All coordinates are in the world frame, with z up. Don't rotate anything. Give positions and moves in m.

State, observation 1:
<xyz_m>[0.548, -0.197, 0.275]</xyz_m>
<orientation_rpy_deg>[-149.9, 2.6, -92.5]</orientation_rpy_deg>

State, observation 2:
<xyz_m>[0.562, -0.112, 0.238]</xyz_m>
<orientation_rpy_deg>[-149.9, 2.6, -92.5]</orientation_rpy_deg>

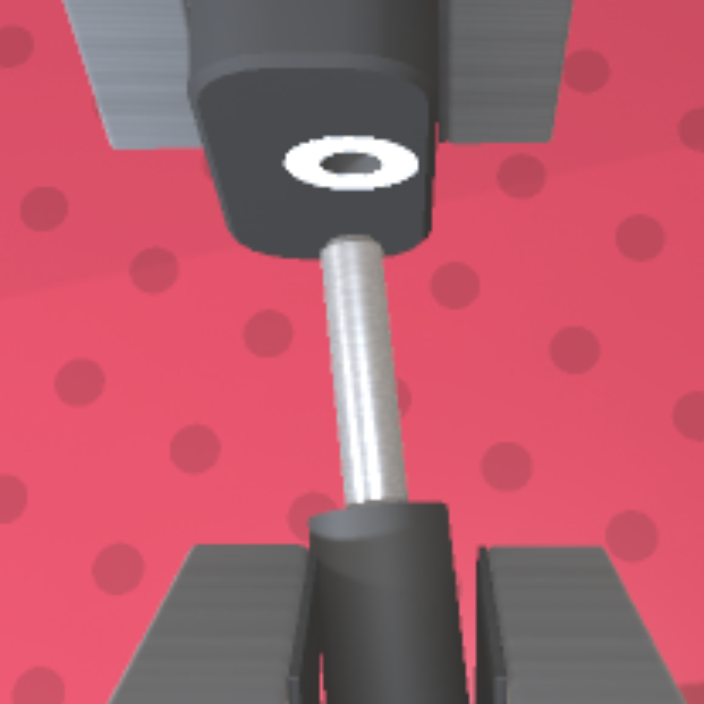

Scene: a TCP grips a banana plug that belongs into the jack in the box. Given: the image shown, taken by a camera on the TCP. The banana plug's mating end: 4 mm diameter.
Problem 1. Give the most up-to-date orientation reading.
[-149.9, 2.6, -92.5]
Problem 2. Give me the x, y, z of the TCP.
[0.562, -0.112, 0.238]
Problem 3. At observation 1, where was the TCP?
[0.548, -0.197, 0.275]
